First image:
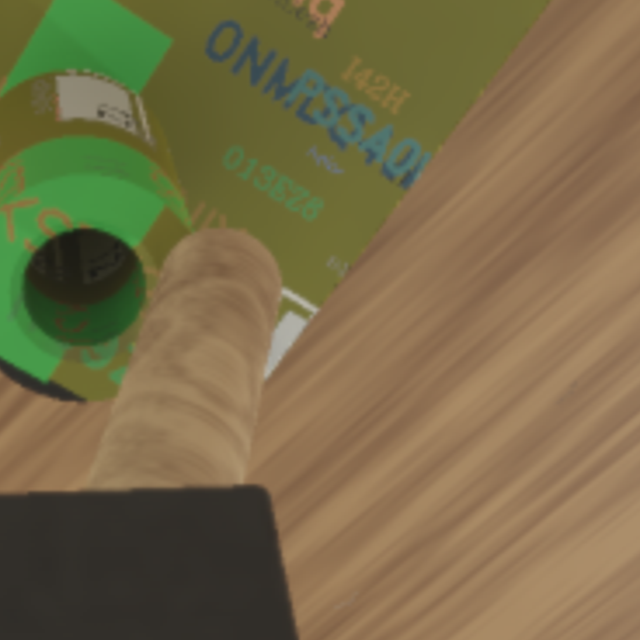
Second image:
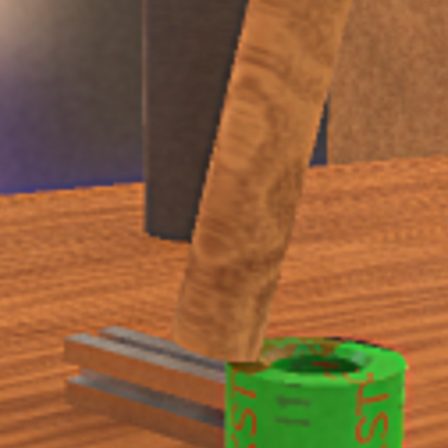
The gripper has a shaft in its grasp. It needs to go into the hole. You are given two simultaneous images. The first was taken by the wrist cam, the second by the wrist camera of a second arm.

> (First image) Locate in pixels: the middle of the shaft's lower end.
[220, 286]
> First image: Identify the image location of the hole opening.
[84, 293]
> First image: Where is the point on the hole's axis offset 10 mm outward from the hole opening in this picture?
[88, 324]
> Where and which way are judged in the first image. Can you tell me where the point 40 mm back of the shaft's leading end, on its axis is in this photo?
[179, 435]
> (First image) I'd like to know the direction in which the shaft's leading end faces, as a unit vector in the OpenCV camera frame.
[0.16, -0.60, 0.79]
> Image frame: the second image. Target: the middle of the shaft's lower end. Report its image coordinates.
[214, 346]
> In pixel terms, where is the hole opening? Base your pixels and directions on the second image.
[316, 359]
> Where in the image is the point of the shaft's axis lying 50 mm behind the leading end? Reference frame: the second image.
[288, 50]
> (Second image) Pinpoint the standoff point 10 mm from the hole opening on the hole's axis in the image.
[318, 301]
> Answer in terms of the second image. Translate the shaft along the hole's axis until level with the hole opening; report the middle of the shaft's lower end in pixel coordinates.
[214, 357]
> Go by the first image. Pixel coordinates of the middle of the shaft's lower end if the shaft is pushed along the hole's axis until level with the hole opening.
[219, 280]
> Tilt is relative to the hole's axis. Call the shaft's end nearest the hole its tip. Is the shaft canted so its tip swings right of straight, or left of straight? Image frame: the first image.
Right
